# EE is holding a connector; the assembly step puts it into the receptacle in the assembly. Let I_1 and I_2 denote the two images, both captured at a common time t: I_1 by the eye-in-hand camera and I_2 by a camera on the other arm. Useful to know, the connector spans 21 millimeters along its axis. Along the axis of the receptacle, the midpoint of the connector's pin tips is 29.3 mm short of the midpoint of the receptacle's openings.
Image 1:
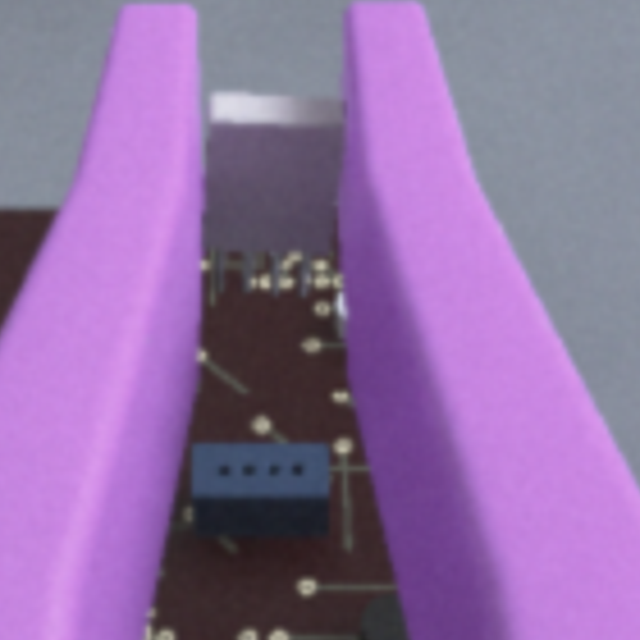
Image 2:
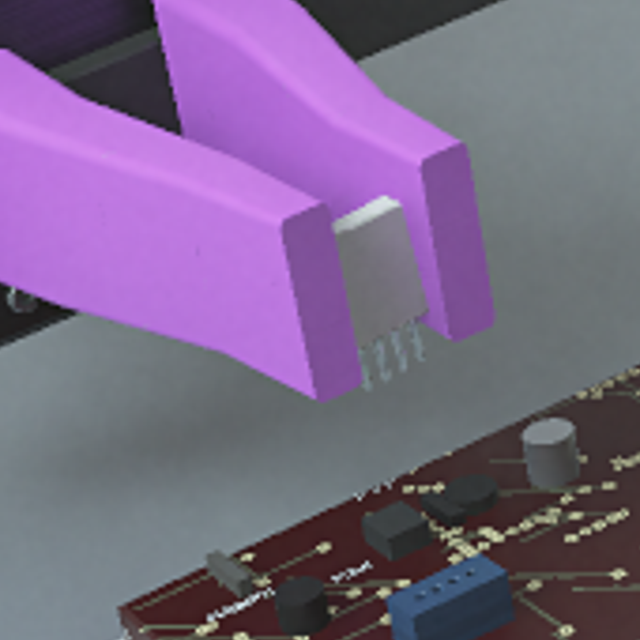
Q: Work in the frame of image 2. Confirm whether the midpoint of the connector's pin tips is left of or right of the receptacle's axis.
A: left

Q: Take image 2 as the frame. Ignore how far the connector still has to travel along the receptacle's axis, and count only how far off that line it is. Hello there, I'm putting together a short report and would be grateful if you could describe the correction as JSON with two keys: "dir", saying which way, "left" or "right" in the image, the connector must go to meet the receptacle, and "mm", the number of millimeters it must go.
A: {"dir": "right", "mm": 1.3}

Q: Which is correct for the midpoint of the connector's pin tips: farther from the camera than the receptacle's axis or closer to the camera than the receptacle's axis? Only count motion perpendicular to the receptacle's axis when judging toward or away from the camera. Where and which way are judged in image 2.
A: farther

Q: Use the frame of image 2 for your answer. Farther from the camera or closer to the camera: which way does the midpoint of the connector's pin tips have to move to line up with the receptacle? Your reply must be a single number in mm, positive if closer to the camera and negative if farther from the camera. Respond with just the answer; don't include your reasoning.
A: 2.4
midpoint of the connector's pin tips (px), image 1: [259, 290]
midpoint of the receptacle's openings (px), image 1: [260, 469]
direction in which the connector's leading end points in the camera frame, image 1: [-0.05, 0.76, 0.65]
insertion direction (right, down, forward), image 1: [0.03, 0.76, 0.65]
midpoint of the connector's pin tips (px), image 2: [395, 374]
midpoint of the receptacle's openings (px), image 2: [446, 584]
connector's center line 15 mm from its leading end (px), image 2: [365, 265]
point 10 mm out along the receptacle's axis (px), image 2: [433, 517]
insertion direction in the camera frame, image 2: [0.24, 0.78, 0.58]
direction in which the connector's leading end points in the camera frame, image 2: [0.31, 0.75, 0.59]
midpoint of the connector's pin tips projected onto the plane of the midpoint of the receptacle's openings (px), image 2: [434, 577]
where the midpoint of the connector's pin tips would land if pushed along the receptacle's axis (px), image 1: [262, 490]

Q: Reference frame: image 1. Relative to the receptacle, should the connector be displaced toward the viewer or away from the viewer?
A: Away from the viewer

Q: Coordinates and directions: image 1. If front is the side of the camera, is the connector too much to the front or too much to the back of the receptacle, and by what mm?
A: Too much to the front, 2.7 mm.
